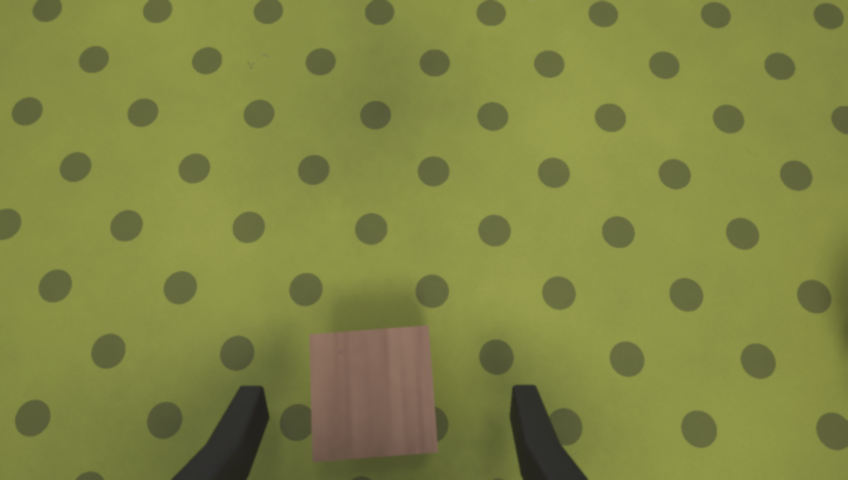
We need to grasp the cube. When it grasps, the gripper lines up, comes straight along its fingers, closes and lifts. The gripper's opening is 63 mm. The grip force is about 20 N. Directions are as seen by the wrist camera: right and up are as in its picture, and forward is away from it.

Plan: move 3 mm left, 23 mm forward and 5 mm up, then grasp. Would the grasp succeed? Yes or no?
Yes
